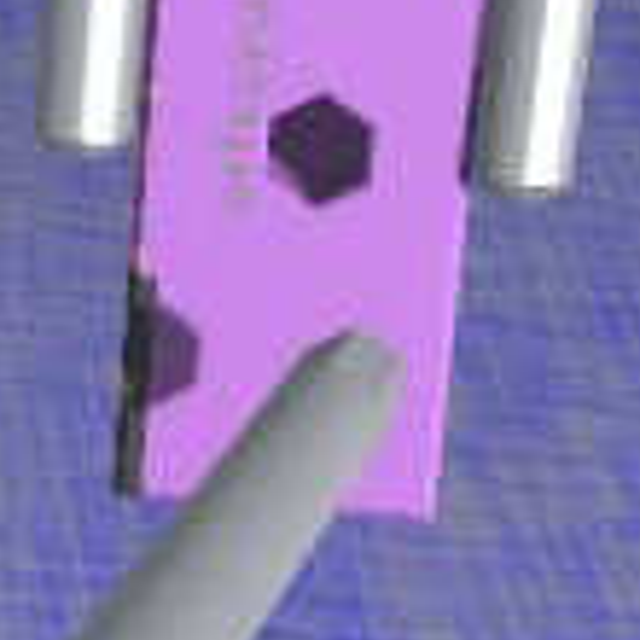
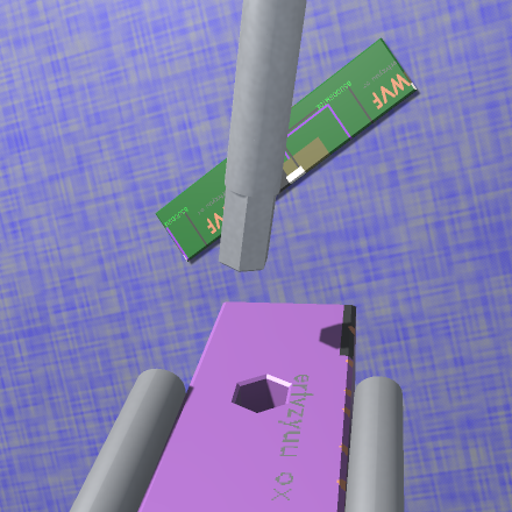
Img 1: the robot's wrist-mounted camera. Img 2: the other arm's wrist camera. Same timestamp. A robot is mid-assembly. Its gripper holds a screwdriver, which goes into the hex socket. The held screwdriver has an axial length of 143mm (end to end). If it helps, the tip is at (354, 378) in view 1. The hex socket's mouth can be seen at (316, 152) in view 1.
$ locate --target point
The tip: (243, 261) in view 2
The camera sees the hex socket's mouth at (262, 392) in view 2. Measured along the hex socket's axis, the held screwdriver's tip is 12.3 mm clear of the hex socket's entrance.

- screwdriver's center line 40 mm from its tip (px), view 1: (201, 590)
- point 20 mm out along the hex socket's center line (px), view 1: (311, 232)
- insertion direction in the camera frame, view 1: [0.08, -0.37, 0.92]
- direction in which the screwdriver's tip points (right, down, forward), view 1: [0.25, -0.34, 0.91]
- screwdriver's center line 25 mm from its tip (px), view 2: (268, 55)
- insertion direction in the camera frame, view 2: [-0.04, 0.89, 0.46]
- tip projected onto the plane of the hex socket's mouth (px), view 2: (249, 346)
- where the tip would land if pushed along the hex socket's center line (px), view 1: (355, 322)
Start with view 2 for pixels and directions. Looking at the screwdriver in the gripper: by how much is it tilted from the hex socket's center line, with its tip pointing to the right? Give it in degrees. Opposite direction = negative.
-9
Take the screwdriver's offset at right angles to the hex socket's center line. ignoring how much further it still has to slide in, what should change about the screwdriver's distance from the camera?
make it closer
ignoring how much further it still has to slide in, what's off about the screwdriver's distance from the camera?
it's too far
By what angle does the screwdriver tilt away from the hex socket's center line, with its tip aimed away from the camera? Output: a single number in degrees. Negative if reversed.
3
